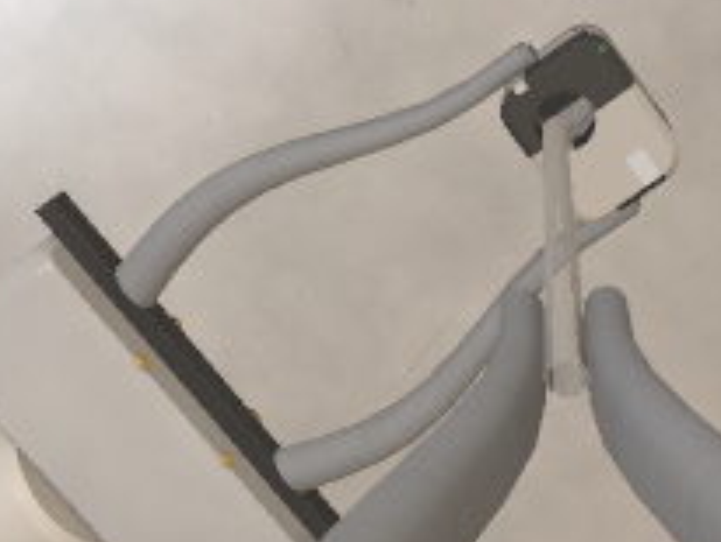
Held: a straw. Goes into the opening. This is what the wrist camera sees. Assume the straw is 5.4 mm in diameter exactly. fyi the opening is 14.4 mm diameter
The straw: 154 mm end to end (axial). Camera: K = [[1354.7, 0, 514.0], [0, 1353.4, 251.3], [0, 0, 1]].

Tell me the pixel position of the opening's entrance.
(565, 121)
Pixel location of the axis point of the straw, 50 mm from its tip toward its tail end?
(557, 179)
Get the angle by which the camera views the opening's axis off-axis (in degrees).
11°
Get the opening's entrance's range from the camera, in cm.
31.7 cm
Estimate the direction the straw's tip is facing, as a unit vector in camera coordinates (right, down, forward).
[0.02, -0.28, 0.96]
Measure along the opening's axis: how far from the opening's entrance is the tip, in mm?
Unclear from nearly end-on: probably 0 to 22 mm. A look from the side would help.
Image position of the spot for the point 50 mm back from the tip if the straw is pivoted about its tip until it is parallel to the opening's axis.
(557, 179)
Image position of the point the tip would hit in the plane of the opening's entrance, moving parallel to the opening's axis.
(554, 125)
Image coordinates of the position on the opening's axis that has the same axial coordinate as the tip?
(565, 125)
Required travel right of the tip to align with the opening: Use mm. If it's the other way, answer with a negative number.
+2.5
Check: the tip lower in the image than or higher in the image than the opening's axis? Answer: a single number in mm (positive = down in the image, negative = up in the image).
+0.9
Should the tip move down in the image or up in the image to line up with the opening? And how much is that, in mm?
up, 0.9 mm
